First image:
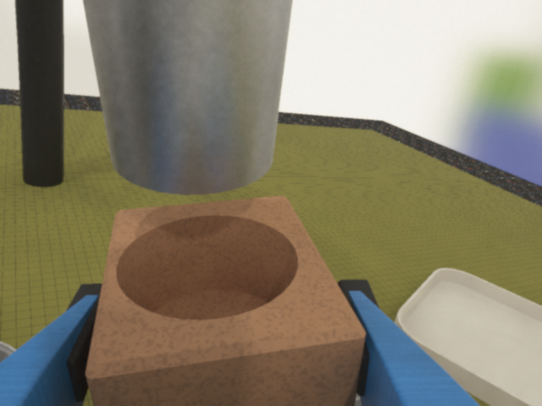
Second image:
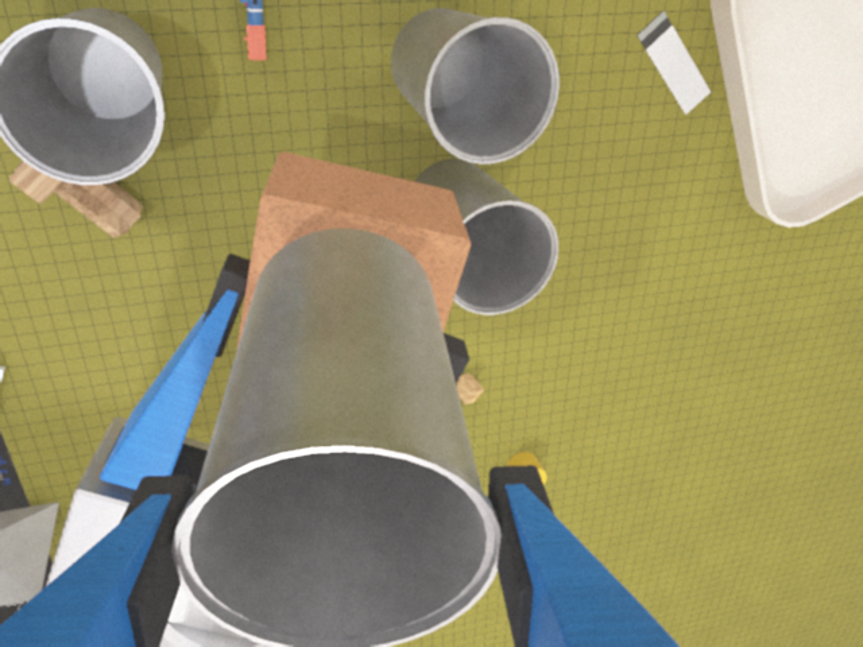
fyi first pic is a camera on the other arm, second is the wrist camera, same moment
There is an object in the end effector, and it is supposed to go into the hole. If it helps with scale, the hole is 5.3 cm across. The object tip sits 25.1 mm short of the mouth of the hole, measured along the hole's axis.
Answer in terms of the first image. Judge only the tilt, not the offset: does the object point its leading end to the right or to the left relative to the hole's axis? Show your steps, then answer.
Leading end at (194, 153)
30 mm back along its center line: (191, 55)
If it were straight, that would be at (187, 53)
The difference has a component of 4.6 px to the right
At about 3.63 px/mm, that's 4.6 / 3.63 = 1.3 mm
Its rear end leans asin(1.3 / 30) = 2° that way, so its leading end points to the left
=> left
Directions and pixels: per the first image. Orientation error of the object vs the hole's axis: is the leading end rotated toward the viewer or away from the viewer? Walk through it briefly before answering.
If it were straight, the object would be seen about 70° from end-on
It's seen about 64° from end-on
Its rear end leans 70 - 64 = 6° toward the viewer, so its leading end points away from the viewer
=> away
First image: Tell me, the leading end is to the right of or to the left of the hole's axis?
left
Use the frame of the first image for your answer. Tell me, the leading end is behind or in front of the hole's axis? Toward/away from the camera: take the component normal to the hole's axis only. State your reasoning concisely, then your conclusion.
The first image: leading end at (194, 153), hole at (208, 258)
The second image: leading end at (344, 308), hole at (337, 329)
Let g be the gap along the axis, d the offset away from the first image's camera, and s the offset to the right in the first image
s ≈ -2.4 mm
In the first image it looks 32.6 mm out along the axis: 0.83 g + 0.56 d + 0.01 s = 32.6
In the second image it looks -6.0 mm out along the axis: 0.49 g - 0.85 d + 0.17 s = -6.0
Solving: g = 25.1 mm, d = 21.1 mm
=> behind
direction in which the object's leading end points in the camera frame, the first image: [-0.06, 0.84, 0.53]
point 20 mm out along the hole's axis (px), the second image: (334, 362)
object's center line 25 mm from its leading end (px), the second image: (343, 365)
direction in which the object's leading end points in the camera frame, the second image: [-0.07, -0.58, 0.82]
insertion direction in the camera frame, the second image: [-0.06, -0.49, 0.87]
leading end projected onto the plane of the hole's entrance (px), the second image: (346, 270)
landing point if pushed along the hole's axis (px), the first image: (198, 223)
